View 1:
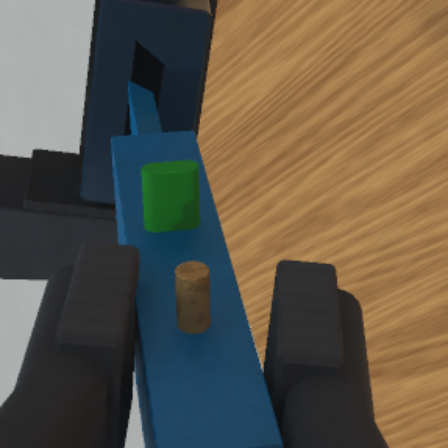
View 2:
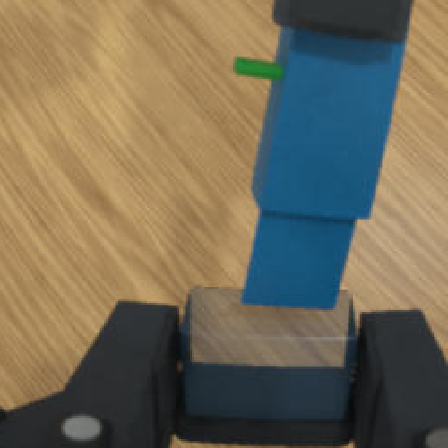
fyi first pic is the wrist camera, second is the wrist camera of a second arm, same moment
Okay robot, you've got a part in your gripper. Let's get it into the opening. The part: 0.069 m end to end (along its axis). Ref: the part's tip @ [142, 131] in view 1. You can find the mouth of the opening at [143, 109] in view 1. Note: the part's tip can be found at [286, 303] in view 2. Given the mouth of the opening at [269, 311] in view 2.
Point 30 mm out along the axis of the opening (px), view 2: [276, 141]
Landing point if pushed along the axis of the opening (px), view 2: [285, 311]
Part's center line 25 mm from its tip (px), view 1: [162, 234]
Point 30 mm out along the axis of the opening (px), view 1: [135, 187]
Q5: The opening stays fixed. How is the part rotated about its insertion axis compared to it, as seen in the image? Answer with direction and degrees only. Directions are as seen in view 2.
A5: counterclockwise 10 degrees
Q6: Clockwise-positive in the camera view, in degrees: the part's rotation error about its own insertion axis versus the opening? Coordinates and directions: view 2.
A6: -10°
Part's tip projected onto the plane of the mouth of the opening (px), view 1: [142, 128]
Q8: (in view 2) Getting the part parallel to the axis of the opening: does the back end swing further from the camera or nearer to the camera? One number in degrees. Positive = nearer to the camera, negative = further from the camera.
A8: 8
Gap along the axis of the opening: 2 mm
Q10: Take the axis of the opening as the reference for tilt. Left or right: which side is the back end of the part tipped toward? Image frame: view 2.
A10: Right
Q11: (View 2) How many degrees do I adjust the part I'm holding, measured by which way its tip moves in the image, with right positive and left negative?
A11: 9°
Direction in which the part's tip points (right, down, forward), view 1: [-0.15, -0.55, 0.82]
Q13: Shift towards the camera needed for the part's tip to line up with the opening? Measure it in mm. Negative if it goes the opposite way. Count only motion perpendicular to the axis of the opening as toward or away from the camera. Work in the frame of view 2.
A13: 0
